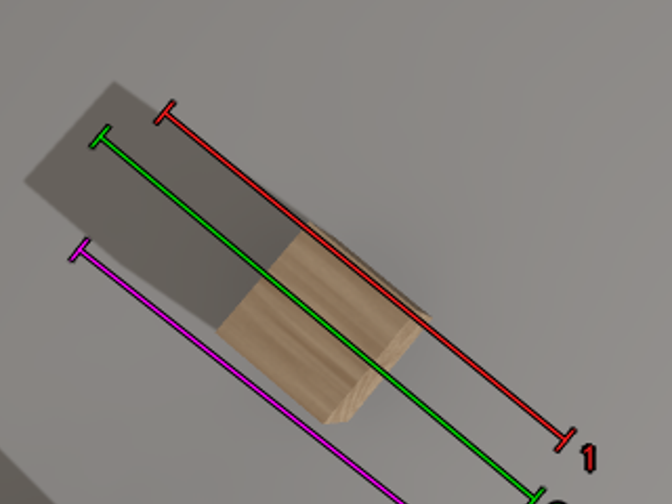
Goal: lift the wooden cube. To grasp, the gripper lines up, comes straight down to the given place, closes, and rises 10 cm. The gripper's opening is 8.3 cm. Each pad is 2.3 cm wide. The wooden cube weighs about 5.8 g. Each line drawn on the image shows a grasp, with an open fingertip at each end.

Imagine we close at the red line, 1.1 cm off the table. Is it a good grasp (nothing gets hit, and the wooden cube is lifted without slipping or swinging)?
Yes.
